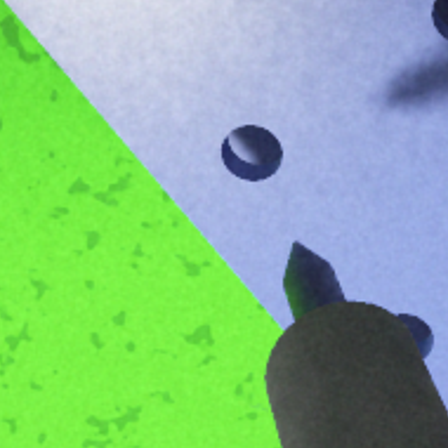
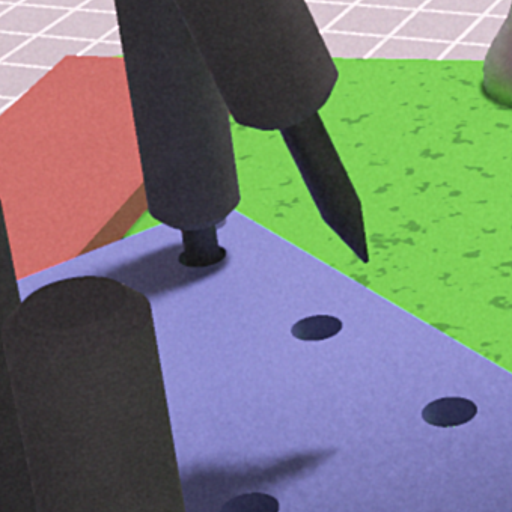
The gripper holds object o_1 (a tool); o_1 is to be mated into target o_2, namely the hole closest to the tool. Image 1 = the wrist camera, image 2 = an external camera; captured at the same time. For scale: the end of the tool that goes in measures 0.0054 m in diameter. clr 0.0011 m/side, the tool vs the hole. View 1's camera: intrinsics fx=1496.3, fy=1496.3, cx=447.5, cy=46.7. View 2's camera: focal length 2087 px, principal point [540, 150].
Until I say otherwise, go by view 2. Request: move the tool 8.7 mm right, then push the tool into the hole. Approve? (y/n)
No. Swing the tool's tail end 17 degrees right, pivoting on its tip. Then make that move, and guide it straight in.
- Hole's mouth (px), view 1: [251, 153]
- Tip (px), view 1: [296, 244]
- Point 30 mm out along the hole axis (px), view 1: [205, 276]
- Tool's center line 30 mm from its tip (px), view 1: [352, 397]
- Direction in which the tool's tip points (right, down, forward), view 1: [-0.26, -0.33, 0.91]
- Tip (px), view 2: [366, 261]
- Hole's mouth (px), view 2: [449, 411]
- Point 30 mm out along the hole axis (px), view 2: [429, 212]
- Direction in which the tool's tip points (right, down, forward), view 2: [0.35, 0.83, 0.44]
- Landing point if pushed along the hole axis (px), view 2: [384, 420]
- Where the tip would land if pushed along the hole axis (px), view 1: [322, 149]
